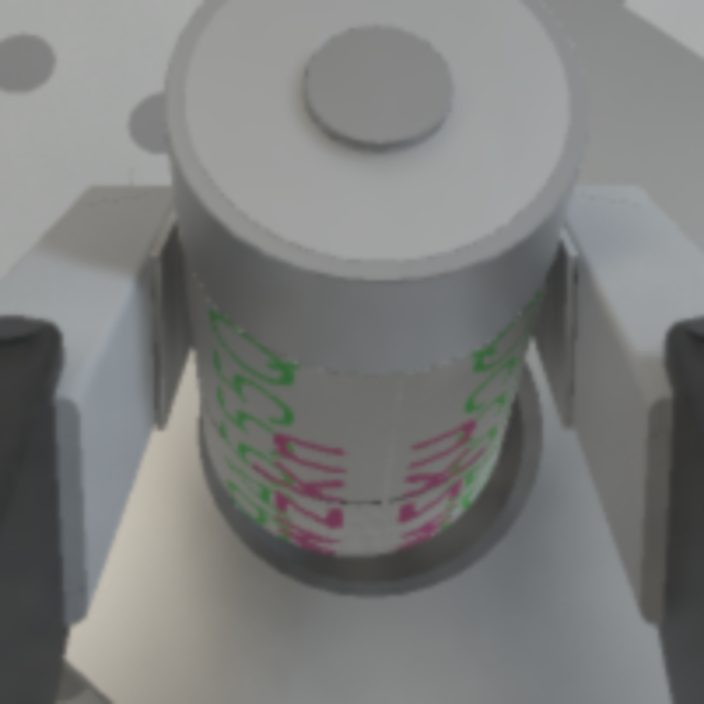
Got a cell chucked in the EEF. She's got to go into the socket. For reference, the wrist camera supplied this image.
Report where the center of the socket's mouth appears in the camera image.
(370, 423)
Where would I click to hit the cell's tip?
(353, 411)
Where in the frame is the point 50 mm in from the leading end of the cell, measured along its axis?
(371, 168)
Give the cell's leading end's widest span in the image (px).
299 px
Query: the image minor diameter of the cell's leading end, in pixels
276 px
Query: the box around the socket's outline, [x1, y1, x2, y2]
[216, 281, 525, 578]
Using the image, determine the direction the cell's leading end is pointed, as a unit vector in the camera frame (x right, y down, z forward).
[-0.04, 0.53, 0.85]
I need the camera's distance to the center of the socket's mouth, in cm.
17.8 cm
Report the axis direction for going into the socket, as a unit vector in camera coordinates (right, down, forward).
[0.00, 0.46, 0.89]
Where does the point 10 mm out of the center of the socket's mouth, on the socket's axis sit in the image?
(370, 393)
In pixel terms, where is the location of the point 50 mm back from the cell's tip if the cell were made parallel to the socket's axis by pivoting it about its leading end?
(349, 211)
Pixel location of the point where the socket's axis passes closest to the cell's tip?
(370, 412)
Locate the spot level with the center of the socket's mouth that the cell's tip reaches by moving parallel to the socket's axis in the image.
(353, 421)
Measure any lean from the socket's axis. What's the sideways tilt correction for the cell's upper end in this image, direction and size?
Left, 2.1°
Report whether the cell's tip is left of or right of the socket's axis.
left
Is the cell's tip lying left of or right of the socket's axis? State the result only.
left
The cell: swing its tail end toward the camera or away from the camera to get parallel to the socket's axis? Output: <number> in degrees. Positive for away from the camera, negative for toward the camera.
-4.6
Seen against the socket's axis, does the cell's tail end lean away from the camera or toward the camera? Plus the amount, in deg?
away, 4.6°
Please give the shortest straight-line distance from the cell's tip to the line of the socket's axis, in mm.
1.9 mm
